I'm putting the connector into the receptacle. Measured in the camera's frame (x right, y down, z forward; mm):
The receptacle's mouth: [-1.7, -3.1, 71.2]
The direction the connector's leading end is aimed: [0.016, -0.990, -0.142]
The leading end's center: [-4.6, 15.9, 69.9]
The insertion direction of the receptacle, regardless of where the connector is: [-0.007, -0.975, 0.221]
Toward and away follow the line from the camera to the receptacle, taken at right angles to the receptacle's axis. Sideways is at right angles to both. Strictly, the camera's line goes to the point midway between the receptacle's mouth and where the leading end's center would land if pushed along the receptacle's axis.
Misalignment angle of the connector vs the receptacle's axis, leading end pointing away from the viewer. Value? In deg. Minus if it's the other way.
-21
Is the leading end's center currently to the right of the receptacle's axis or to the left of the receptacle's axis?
left
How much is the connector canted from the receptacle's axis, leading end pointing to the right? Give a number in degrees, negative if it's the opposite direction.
0
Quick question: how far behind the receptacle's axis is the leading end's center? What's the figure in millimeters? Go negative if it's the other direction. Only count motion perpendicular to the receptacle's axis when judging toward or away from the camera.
+3.0
